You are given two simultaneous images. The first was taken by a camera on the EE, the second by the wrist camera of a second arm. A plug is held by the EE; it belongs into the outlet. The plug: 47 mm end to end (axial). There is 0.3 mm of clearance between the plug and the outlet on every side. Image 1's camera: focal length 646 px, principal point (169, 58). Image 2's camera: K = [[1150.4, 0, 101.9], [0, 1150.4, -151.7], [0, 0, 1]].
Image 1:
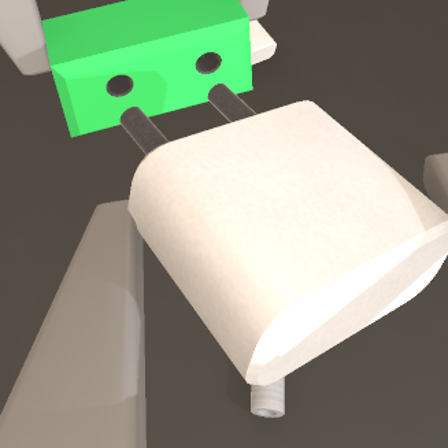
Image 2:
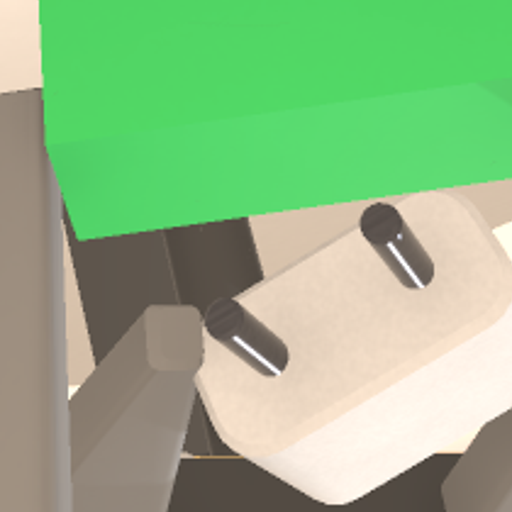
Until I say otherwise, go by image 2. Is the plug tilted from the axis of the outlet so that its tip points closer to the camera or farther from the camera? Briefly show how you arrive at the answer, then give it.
Tip at (300, 269)
30 mm back along its center line: (376, 348)
If it were straight, that would be at (305, 379)
The difference has a component of 28.3 px farther from the camera
At about 8.49 px/mm, that's 28.3 / 8.49 = 3.3 mm
Its rear end leans asin(3.3 / 30) = 6° that way, so its tip points closer to the camera
Answer: closer
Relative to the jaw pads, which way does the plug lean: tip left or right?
left
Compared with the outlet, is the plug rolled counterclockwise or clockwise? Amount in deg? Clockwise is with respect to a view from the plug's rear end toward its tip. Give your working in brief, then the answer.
Across its tip, its midline runs from (205, 327) to (396, 211)
Matched to the outlet, that would run from (196, 298) to (409, 240)
So it's rolled about 16° clockwise
Answer: clockwise, 16 degrees
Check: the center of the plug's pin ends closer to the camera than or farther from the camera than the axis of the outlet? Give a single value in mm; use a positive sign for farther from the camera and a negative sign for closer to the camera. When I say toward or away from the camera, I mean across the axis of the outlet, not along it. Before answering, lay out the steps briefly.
Image 2: tip at (300, 269), outlet at (299, 145)
Image 1: tip at (174, 102), outlet at (164, 74)
Let g be the gap along the axis, d the offset away from image 2's camera, and s the offset to the right in image 2
s ≈ -0.5 mm
In image 2 it looks 12.4 mm out along the axis: 0.5 g - 0.87 d = 12.4
In image 1 it looks 5.4 mm out along the axis: 0.64 g + 0.76 d + 0.02 s = 5.4
Solving: g = 15.1 mm, d = -5.6 mm
Answer: -5.6
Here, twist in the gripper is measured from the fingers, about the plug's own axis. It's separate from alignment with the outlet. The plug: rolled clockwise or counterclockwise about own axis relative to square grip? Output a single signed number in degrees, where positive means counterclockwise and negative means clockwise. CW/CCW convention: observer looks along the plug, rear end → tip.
-20
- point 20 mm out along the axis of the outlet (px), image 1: (191, 139)
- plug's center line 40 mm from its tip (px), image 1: (326, 263)
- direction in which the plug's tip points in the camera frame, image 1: [-0.54, -0.53, 0.66]
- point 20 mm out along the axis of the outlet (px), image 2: (303, 240)
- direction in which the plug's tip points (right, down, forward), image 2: [-0.43, -0.57, -0.70]
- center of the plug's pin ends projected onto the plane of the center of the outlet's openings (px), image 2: (297, 198)
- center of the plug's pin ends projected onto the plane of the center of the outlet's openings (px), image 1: (155, 55)
